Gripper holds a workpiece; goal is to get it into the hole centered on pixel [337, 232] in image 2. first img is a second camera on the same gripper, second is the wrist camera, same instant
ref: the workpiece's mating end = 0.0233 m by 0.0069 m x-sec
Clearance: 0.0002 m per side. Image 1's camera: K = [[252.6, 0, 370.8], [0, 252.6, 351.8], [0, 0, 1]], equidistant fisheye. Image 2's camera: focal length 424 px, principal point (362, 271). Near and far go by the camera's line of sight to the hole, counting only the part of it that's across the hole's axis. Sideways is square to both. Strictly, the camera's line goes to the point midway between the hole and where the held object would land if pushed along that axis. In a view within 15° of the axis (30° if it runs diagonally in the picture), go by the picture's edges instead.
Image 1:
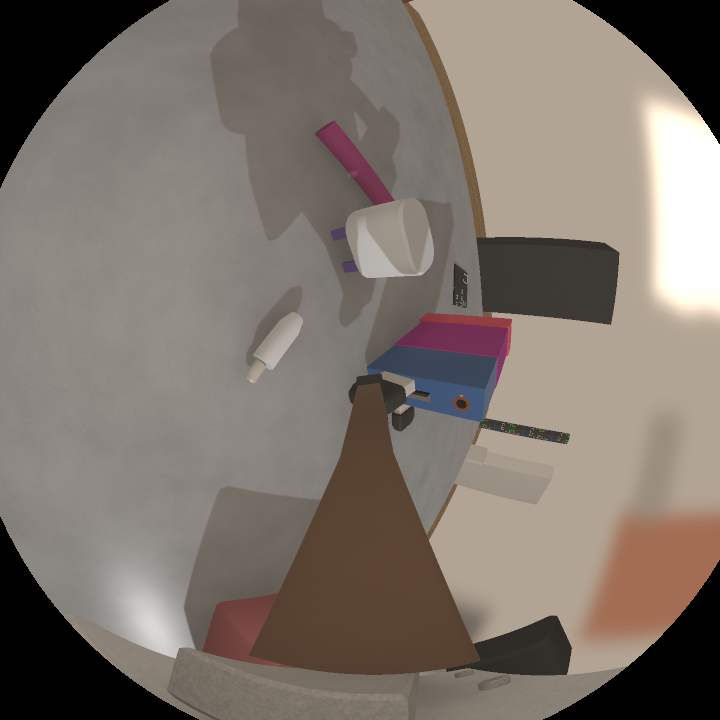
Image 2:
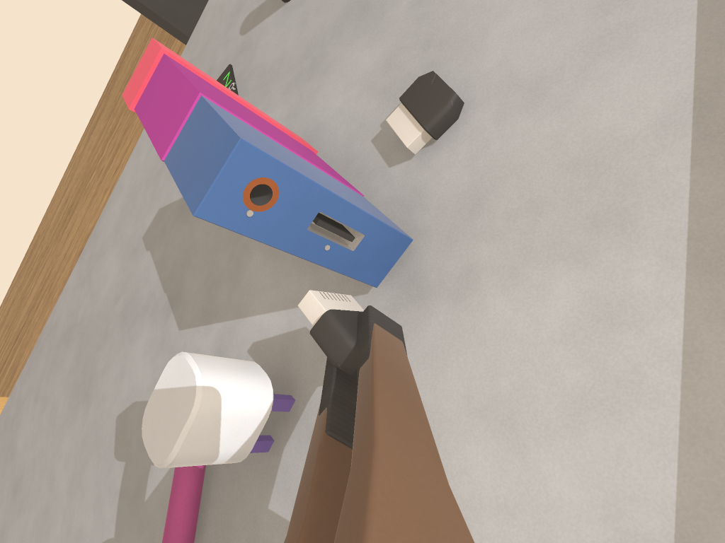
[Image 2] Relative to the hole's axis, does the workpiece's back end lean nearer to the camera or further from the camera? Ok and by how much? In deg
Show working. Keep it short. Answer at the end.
If it were straight, the workpiece would be seen about 49° from end-on
It's seen about 61° from end-on
Its back end leans 61 - 49 = 12° further from the camera, so its leading end points nearer to the camera
Answer: 12° further
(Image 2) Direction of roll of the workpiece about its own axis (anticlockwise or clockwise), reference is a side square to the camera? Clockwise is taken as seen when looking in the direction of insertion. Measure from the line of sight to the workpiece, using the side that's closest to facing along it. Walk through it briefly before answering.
Across its leading end, its midline runs from (319, 307) to (331, 292)
Square to the camera, that would run from (317, 306) to (333, 293)
So it's rolled about 26° anticlockwise
Answer: anticlockwise
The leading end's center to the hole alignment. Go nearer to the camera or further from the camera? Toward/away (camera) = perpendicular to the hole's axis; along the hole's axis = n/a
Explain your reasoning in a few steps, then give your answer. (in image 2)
Image 2: leading end at (325, 299), hole at (337, 232)
Image 1: leading end at (399, 380), hole at (413, 394)
Let g be the gap along the axis, d the offset away from image 2's camera, and s the offset to the right in image 2
s ≈ -18.0 mm
In image 2 it looks 13.6 mm out along the axis: 0.68 g + 0.73 d + 0.06 s = 13.6
In image 1 it looks -11.5 mm across the axis (right is positive): -0.96 d + 0.27 s = -11.5
Solving: g = 14.2 mm, d = 6.9 mm
Answer: nearer
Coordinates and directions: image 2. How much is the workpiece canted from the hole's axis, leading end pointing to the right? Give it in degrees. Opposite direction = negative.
-1
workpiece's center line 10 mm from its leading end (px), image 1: (387, 387)
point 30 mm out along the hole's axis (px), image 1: (390, 421)
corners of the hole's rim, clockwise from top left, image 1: (397, 386), (429, 392), (430, 402), (398, 394)
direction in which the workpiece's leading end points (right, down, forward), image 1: [0.73, -0.34, 0.59]
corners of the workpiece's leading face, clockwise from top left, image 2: (309, 289), (351, 294), (340, 309), (296, 305)
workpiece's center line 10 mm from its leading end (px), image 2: (342, 320)
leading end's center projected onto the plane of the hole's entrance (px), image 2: (307, 275)
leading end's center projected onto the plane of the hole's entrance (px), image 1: (410, 368)
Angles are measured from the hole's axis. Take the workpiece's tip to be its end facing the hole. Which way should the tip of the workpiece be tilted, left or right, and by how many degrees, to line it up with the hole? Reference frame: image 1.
Left, 11 degrees
